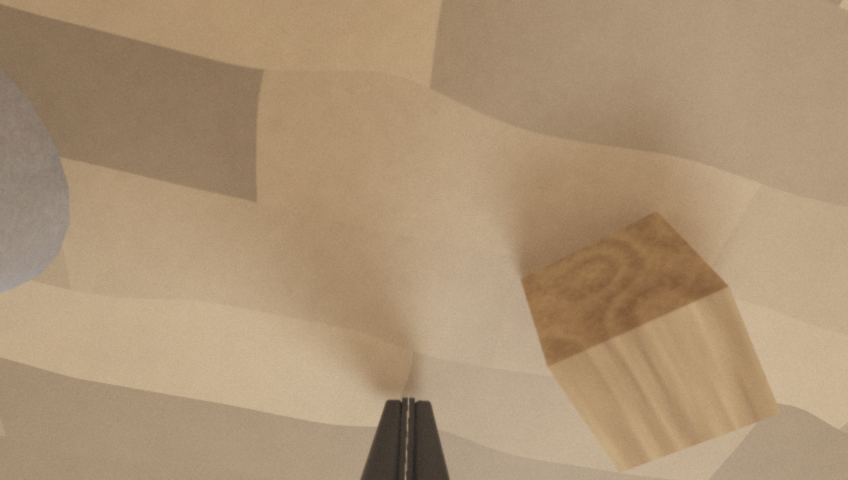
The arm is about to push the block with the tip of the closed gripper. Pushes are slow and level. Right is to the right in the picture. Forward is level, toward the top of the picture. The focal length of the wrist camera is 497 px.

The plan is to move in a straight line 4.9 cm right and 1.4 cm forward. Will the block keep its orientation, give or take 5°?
No

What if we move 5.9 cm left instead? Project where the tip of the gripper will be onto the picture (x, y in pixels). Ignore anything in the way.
(185, 418)

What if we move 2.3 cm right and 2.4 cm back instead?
(490, 478)
